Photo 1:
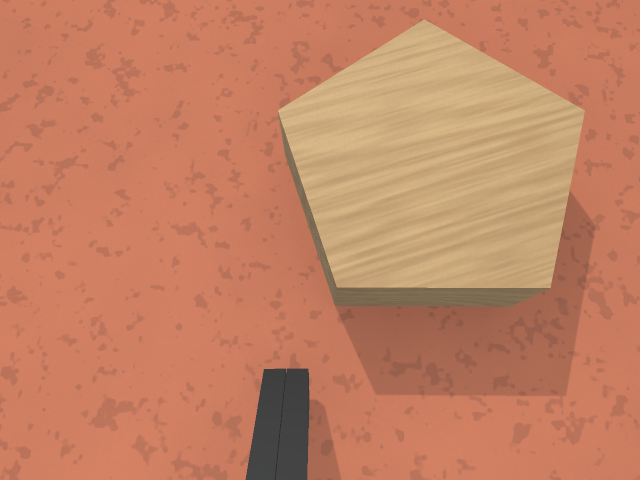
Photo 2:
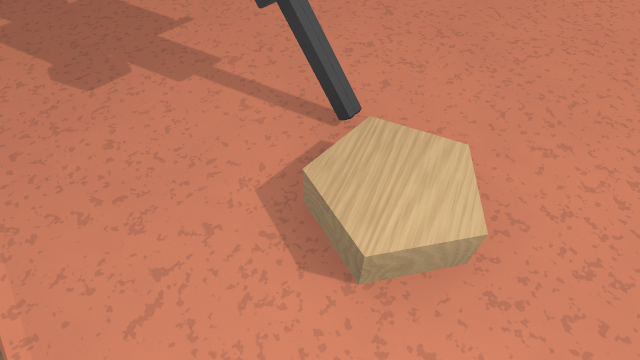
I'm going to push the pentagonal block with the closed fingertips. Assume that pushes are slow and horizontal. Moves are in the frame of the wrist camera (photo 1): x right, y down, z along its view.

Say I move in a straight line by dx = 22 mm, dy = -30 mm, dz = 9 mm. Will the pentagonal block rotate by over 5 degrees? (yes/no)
no

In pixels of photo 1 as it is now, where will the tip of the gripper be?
(365, 268)
